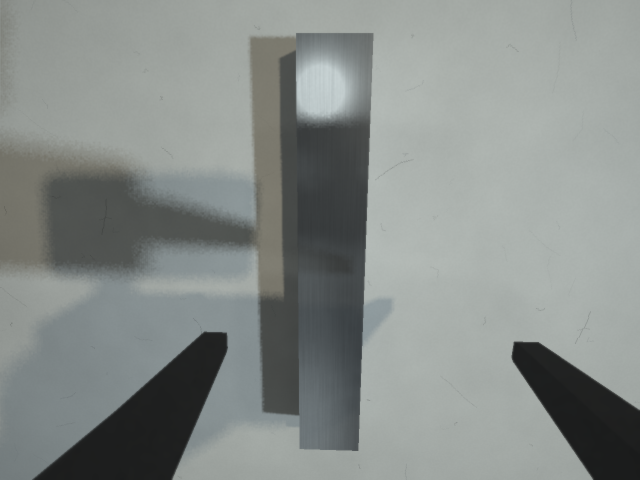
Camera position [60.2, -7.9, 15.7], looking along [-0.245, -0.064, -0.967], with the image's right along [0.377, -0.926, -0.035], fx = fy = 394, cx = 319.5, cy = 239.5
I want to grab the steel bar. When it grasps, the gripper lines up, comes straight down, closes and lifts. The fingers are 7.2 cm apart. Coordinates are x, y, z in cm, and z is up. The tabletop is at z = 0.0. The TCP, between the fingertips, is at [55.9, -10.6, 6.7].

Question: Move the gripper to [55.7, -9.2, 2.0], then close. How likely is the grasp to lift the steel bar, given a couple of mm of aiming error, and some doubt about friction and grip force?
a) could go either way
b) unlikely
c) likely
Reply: a
